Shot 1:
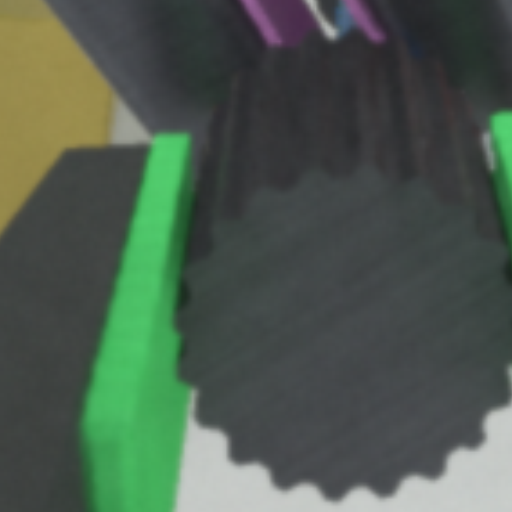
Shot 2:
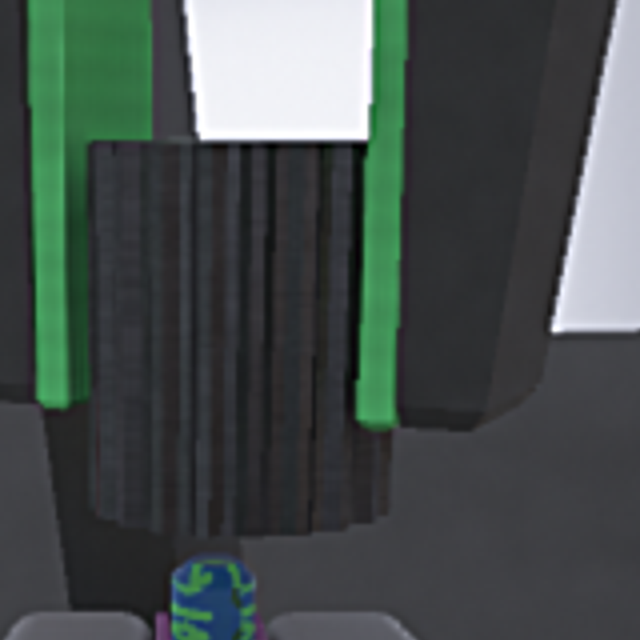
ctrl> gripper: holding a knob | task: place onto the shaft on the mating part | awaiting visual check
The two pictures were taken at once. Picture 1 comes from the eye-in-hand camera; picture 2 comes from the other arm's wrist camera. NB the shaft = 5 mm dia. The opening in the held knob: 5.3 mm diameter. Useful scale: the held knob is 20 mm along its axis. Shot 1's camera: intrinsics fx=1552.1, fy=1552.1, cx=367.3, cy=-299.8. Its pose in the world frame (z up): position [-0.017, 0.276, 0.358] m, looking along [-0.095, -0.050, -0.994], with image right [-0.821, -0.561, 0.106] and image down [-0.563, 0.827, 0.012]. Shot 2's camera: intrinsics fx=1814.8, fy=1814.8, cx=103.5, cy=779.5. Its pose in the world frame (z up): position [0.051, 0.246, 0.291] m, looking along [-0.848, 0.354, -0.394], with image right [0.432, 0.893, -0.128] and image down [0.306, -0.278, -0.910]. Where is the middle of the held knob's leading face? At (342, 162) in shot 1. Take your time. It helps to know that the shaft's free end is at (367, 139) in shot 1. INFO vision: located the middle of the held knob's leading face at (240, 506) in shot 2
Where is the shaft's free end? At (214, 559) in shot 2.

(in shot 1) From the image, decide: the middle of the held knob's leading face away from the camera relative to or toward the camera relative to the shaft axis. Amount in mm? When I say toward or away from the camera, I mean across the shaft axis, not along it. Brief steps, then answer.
Shot 1: leading end at (342, 162), shaft at (367, 139)
Shot 2: leading end at (240, 506), shaft at (214, 559)
Let g be the gap along the axis, d the offset away from shot 1's camera, and s the offset to the right in shot 1
s ≈ -1.5 mm
In shot 1 it looks 1.4 mm out along the axis: 0.35 g + 0.94 d + 0.02 s = 1.4
In shot 2 it looks 3.1 mm out along the axis: 0.96 g + 0.24 d + 0.13 s = 3.1
Solving: g = 3.4 mm, d = 0.3 mm
Final answer: 0.3 mm away
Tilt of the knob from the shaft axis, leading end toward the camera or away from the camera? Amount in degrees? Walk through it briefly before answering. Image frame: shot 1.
Leading end at (342, 162)
20 mm back along its center line: (350, 332)
If it were straight, that would be at (335, 317)
The difference has a component of 15.3 px away from the camera
At about 19.57 px/mm, that's 15.3 / 19.57 = 0.8 mm
Its rear end leans asin(0.8 / 20) = 2° that way, so its leading end points toward the camera
Final answer: 2° toward
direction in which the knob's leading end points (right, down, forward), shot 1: [-0.03, -0.12, 0.99]
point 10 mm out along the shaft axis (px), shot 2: (218, 391)
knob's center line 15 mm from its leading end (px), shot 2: (244, 240)
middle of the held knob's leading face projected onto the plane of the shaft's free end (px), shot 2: (238, 562)
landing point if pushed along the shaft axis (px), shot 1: (343, 142)
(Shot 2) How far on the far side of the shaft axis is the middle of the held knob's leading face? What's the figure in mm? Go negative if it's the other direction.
-0.5
